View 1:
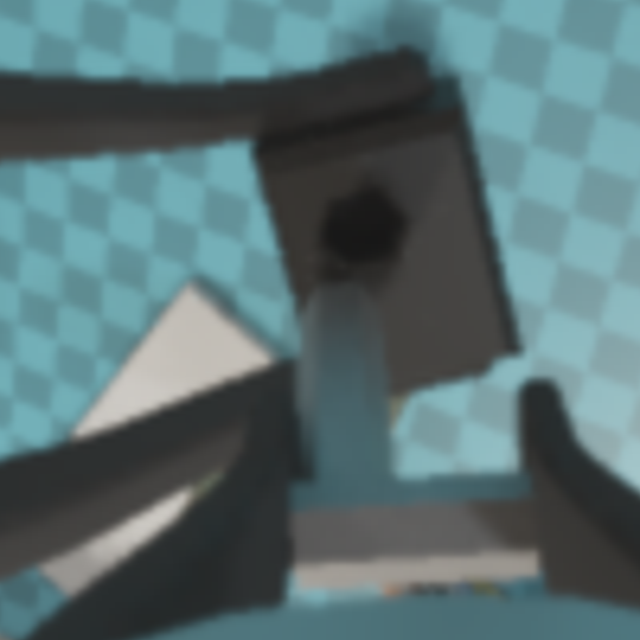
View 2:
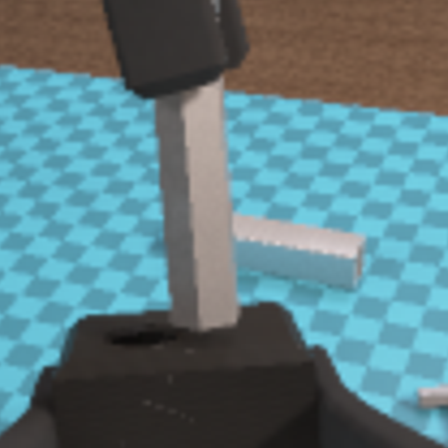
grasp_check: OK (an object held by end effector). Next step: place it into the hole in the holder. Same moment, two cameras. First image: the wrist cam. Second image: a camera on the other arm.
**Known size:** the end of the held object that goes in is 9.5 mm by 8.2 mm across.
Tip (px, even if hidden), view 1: [340, 313]
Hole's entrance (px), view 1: [363, 232]
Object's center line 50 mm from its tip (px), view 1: [348, 548]
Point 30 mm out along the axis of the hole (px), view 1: [371, 343]
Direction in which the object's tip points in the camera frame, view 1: [-0.02, -0.36, 0.93]
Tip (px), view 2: [206, 324]
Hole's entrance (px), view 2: [142, 334]
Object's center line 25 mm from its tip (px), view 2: [191, 132]
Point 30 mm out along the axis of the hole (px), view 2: [123, 112]
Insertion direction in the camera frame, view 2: [0.09, 0.98, 0.17]
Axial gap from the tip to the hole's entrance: 2.2 mm
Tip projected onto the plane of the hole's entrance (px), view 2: [207, 340]
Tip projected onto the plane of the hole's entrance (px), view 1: [339, 305]
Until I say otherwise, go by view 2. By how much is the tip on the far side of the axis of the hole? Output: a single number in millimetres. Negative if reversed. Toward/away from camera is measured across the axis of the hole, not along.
-5.0
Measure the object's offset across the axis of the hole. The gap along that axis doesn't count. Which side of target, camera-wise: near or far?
Near.
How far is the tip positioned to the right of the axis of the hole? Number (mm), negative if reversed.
8.4
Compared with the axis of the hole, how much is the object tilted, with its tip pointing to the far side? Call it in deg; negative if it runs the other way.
0
